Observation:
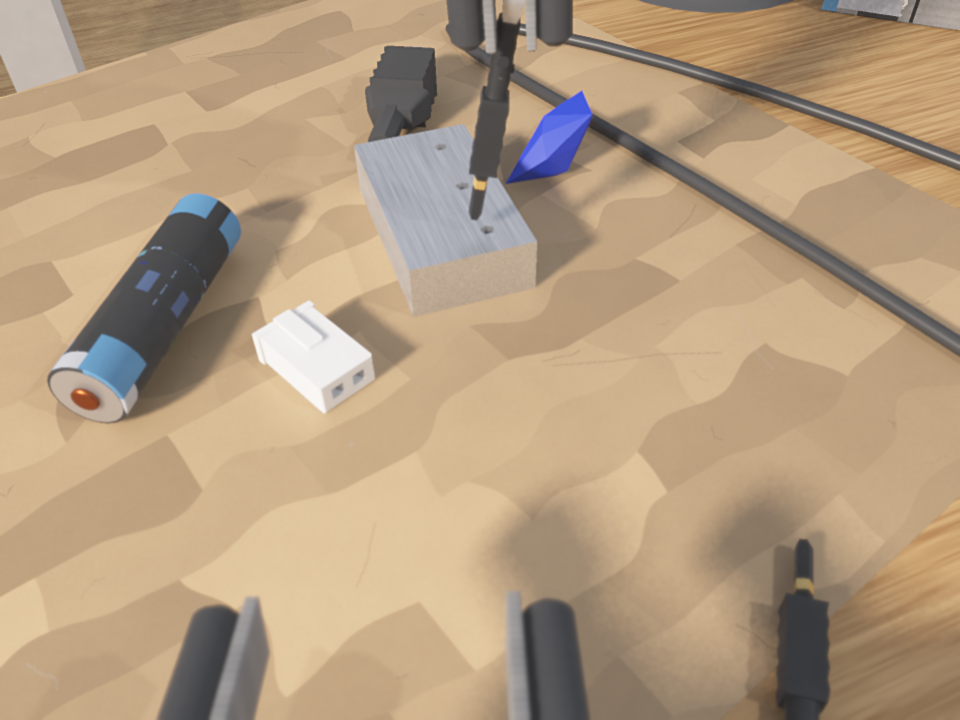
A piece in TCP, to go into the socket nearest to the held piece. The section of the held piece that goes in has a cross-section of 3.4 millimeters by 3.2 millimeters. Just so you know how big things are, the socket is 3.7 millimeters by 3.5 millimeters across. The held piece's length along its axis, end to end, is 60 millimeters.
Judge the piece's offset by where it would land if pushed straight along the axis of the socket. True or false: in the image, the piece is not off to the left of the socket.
False
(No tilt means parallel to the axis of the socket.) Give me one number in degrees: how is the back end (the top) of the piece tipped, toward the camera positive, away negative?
-3°
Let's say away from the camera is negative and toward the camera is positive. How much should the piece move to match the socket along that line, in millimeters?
-1.2 mm
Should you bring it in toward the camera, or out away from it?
Out away from it
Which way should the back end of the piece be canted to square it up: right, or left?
It should be canted left.
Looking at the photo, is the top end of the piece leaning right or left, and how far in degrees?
Right, 10°
